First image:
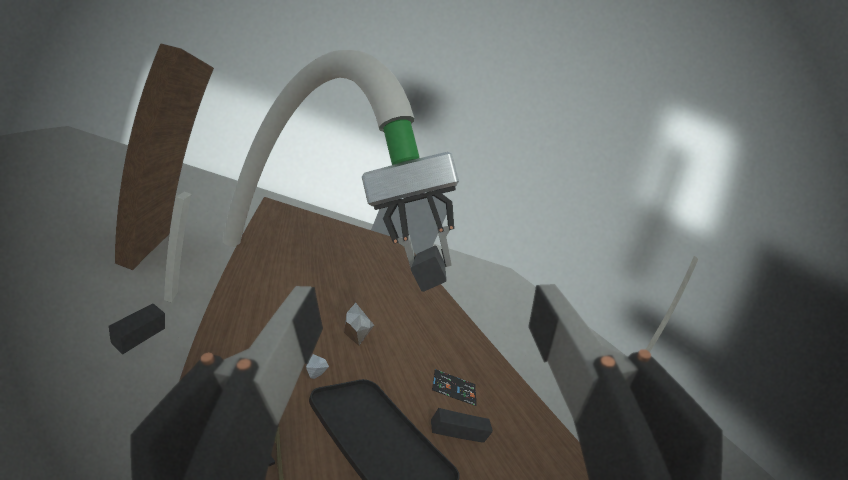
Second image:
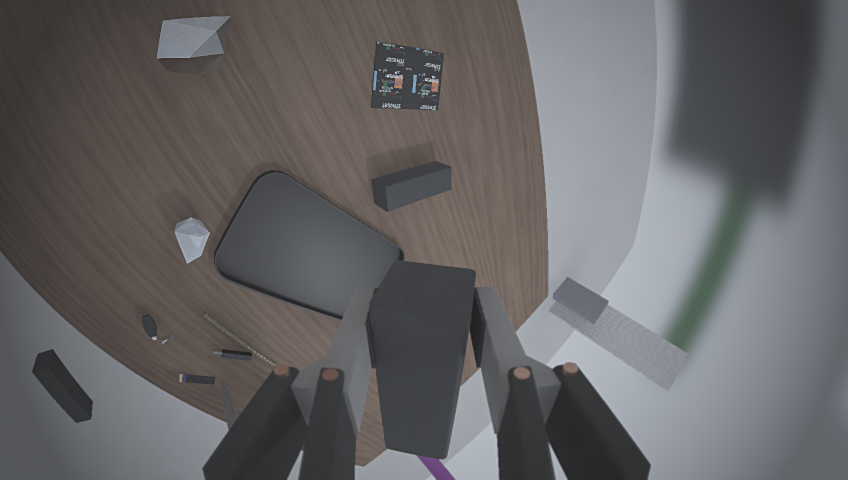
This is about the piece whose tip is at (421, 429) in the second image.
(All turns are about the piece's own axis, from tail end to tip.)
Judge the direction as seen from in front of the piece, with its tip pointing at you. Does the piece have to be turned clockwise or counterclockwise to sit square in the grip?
clockwise
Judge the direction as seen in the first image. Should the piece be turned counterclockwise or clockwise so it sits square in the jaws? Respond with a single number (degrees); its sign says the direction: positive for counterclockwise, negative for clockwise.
-12
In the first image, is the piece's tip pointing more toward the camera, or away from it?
toward
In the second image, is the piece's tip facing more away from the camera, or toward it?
away
